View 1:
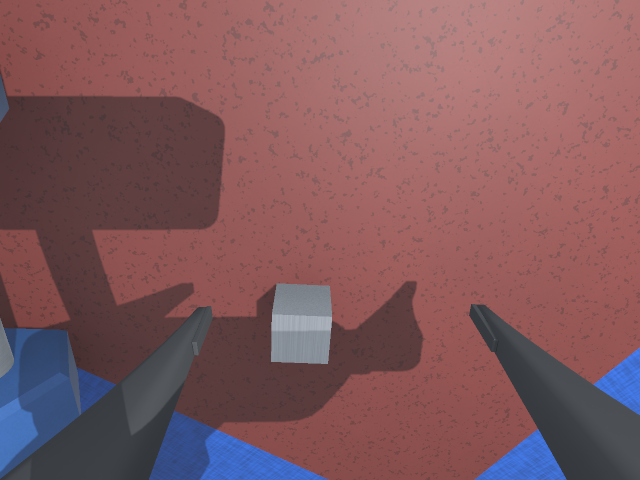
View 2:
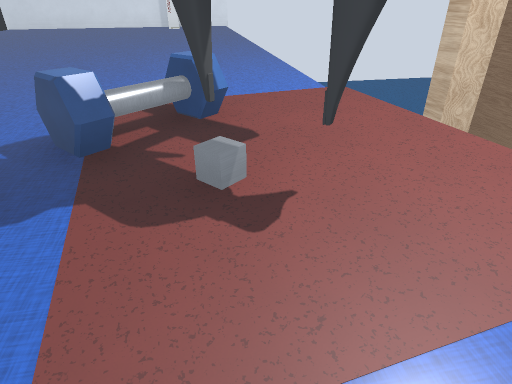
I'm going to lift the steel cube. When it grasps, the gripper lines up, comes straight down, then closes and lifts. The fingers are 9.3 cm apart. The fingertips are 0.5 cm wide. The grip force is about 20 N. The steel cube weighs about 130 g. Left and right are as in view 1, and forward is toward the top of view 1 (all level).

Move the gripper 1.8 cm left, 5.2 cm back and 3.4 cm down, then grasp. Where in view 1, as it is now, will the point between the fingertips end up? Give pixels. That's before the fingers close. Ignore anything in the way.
(298, 359)

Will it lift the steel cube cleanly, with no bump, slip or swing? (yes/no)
no

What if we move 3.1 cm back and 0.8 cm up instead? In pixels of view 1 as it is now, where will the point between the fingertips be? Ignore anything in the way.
(341, 392)
